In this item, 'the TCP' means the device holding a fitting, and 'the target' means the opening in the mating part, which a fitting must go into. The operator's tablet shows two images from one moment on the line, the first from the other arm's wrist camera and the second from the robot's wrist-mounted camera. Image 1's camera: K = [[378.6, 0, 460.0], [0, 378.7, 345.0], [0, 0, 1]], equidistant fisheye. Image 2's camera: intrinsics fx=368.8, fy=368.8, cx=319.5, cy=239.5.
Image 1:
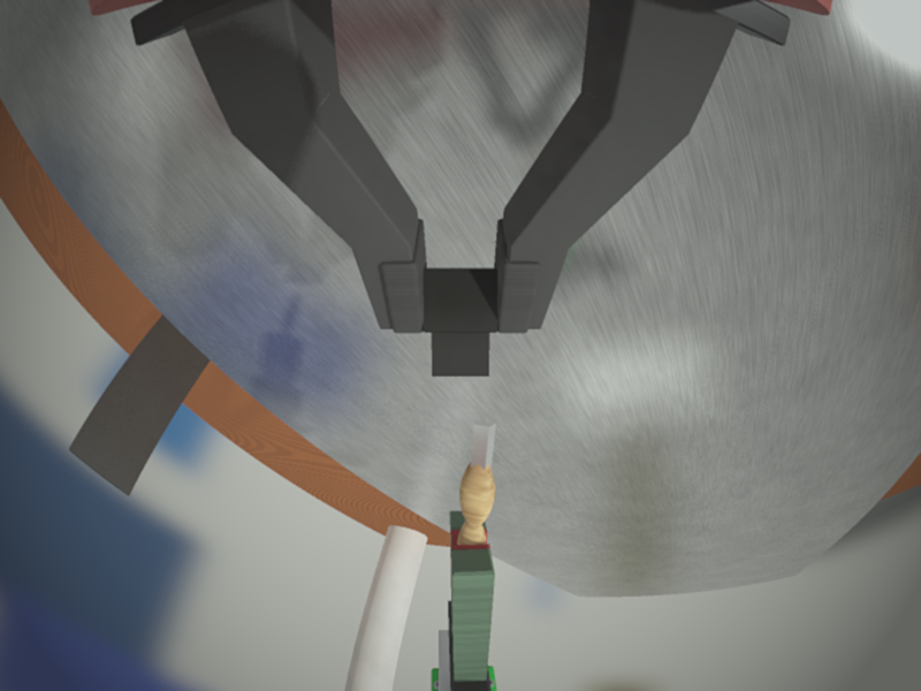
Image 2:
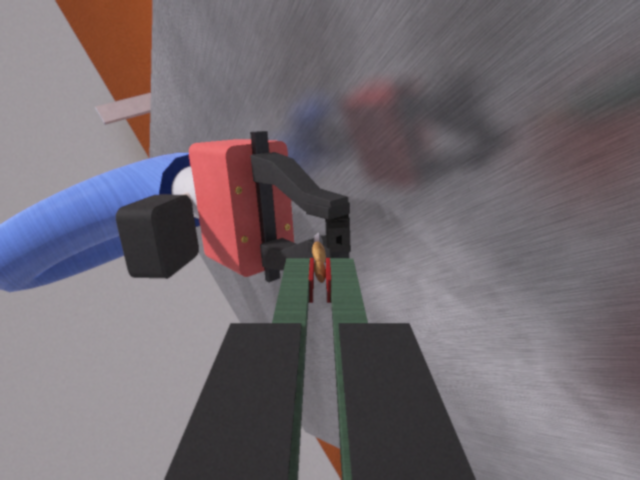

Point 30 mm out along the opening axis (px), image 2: [342, 262]
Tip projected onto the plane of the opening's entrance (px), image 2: [318, 231]
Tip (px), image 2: [318, 237]
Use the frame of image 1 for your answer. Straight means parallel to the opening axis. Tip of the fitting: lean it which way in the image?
Left
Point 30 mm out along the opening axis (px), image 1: [460, 482]
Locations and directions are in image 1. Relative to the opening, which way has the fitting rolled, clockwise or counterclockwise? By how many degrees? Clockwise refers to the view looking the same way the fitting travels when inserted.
Counterclockwise, 21 degrees
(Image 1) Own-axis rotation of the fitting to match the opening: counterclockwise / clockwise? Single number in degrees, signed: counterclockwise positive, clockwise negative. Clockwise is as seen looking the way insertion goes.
-21
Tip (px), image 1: [483, 423]
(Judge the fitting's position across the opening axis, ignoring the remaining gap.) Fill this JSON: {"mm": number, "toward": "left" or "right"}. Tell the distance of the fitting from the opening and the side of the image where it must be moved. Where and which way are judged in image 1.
{"mm": 5, "toward": "left"}
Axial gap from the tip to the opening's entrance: 9 mm
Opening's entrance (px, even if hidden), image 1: [460, 371]
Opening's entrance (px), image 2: [338, 240]
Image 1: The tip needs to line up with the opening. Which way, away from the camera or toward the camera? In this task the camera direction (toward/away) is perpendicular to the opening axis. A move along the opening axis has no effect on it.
Away
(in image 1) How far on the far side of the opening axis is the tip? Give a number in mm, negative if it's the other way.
-10
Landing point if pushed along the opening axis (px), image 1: [484, 382]
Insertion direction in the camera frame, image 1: [0.00, -0.99, -0.16]
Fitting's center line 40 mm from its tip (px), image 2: [320, 276]
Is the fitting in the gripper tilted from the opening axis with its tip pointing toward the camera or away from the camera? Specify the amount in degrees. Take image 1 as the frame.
Toward, 1 degree
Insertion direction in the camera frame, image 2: [0.00, -0.33, 0.95]
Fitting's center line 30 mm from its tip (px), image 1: [472, 532]
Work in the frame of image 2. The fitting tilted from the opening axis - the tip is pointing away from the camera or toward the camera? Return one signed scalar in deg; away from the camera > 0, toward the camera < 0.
-4
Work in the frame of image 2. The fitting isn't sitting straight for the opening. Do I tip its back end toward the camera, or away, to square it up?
Toward
